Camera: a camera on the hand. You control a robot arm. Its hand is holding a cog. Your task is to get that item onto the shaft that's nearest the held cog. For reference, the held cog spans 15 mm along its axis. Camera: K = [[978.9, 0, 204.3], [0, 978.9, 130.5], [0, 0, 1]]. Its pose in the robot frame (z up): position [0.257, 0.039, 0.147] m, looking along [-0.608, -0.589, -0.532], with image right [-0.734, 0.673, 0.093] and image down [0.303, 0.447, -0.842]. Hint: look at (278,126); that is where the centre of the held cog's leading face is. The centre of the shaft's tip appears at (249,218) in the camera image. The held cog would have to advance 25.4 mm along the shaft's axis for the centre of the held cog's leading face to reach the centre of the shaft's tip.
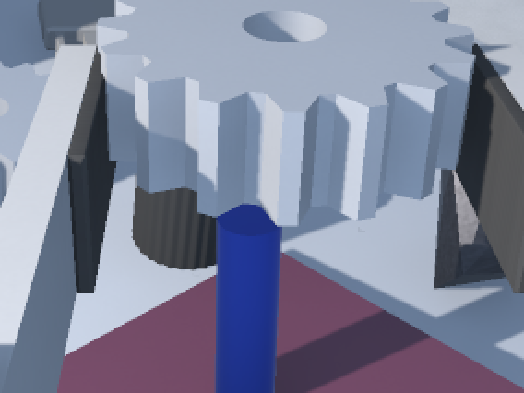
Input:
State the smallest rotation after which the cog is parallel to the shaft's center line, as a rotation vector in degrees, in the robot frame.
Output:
[1, -1, 0]
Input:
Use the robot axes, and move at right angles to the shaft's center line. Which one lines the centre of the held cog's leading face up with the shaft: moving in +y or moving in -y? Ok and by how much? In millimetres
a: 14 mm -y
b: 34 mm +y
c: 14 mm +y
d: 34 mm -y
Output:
a
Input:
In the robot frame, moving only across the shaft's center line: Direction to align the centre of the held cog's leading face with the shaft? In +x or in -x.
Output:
-x
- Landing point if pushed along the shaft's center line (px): (272,273)
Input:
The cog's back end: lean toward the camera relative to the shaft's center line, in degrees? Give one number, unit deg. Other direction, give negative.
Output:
+1
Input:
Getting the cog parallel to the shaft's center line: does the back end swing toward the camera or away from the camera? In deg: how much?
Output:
Away, 1°
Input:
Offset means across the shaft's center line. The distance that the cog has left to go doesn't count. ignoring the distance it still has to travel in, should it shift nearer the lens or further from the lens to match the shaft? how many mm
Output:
further from the lens, 16 mm
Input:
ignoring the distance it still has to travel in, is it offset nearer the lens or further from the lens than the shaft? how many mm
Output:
nearer the lens, 16 mm
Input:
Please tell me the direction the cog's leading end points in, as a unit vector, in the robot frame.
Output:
[-0.01, 0.11, -0.99]
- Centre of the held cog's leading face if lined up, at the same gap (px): (253,81)
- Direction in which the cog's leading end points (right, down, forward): [-0.01, 0.88, 0.47]
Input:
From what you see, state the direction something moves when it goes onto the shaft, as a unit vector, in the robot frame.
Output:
[0.00, 0.13, -0.99]
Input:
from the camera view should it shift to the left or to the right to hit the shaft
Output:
to the left
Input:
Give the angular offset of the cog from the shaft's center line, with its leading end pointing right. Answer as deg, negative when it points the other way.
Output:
-1
